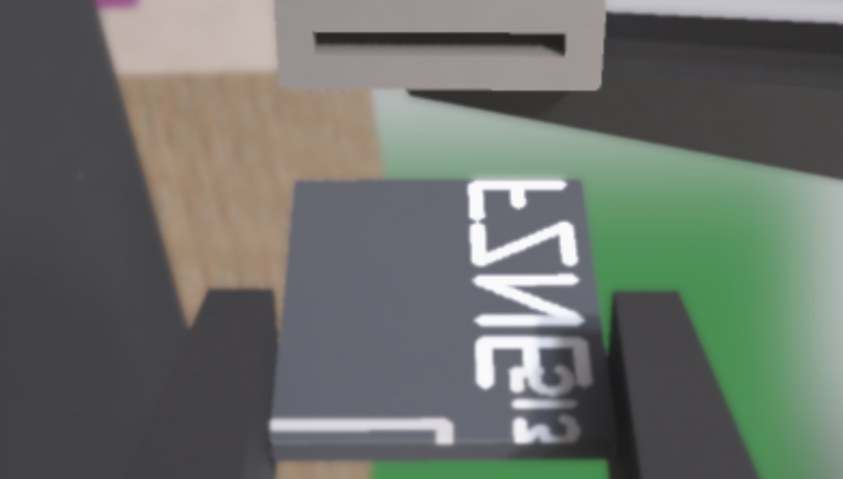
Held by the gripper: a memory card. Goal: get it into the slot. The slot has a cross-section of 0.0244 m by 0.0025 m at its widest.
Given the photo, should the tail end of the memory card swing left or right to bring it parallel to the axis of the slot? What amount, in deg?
Left, 1°
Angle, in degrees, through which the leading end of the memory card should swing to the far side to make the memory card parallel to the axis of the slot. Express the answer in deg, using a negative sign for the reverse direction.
3
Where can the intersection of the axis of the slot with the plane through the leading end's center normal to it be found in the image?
(437, 188)
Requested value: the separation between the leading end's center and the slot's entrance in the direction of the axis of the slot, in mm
26.5 mm
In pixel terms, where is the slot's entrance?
(439, 44)
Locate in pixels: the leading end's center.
(438, 188)
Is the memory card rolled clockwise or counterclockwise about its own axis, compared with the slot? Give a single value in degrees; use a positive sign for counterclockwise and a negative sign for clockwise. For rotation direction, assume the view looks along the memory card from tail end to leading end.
0
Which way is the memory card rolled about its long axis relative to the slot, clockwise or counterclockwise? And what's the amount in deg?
0°
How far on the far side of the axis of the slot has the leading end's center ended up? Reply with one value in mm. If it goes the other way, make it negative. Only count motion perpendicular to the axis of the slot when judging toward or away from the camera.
0.0
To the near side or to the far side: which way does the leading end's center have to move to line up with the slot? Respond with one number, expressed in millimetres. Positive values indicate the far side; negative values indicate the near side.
0.0
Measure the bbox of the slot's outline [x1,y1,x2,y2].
[313, 31, 566, 56]
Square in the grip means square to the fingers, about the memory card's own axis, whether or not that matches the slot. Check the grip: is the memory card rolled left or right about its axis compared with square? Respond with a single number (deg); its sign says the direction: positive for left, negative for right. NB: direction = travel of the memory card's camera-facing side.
0
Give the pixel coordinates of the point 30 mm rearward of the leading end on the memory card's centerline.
(443, 432)
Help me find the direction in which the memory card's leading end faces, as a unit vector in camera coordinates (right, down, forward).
[-0.01, -0.63, 0.77]
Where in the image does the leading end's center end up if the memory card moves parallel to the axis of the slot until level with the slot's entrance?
(439, 44)
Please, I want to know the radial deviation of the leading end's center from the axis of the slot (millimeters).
0.0 mm
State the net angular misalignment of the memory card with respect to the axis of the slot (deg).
3°
